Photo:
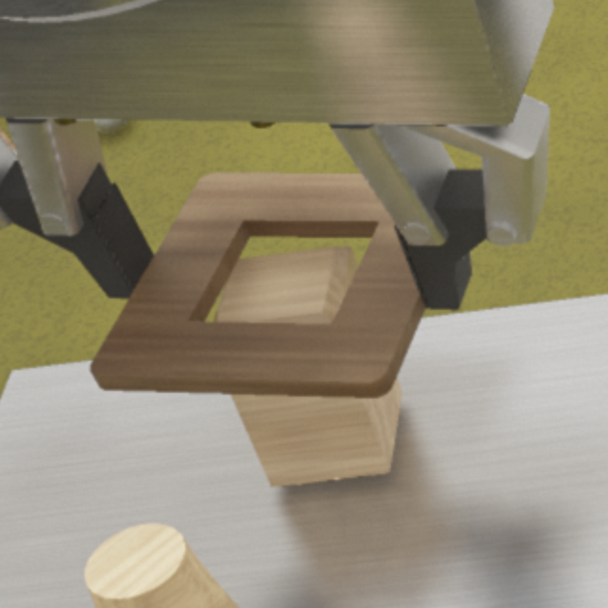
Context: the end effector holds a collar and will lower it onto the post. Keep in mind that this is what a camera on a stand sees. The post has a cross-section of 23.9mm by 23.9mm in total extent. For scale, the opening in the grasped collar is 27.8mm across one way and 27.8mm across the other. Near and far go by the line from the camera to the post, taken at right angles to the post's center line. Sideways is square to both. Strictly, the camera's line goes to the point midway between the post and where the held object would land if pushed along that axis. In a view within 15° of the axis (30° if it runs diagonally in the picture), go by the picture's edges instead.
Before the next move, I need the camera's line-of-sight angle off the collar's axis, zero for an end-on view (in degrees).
52

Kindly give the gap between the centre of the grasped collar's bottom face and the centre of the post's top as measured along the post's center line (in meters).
0.0019

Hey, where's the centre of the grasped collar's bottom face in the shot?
(292, 287)

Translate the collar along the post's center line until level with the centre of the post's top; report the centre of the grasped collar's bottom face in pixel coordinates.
(295, 294)

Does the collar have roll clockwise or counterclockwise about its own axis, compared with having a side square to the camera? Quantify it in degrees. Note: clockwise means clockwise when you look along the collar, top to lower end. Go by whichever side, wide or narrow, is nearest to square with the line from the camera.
34 deg clockwise

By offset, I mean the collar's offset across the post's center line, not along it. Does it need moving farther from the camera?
Yes.

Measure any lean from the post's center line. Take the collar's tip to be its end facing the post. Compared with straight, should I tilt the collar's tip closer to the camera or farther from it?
Closer to the camera.

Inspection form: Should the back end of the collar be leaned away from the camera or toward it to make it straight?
The back end should be leaned 3° away from the camera.

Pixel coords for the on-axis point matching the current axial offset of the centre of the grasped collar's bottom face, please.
(274, 277)

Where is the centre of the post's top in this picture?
(277, 285)

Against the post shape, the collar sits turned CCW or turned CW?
CW

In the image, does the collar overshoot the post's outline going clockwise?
Yes.
